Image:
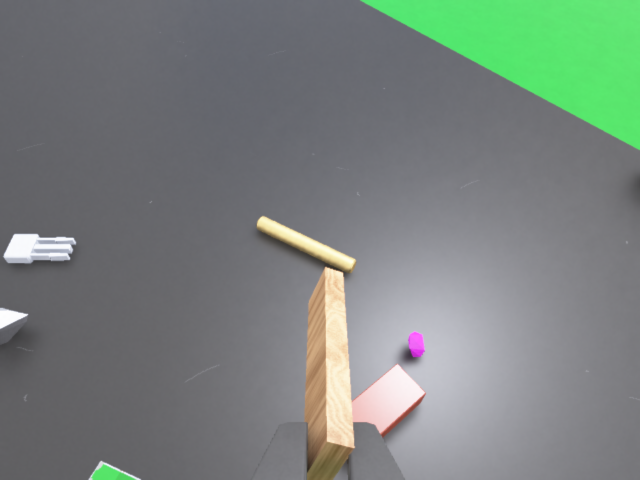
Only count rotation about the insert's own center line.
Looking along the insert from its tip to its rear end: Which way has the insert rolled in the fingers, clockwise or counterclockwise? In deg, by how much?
21° counterclockwise

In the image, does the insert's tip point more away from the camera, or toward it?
Away

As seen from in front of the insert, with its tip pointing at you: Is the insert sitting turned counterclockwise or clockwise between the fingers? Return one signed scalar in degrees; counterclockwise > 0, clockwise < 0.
21

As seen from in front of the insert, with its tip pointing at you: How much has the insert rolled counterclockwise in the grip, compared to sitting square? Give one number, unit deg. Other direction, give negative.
21

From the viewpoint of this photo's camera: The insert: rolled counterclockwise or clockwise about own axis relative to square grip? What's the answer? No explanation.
Clockwise
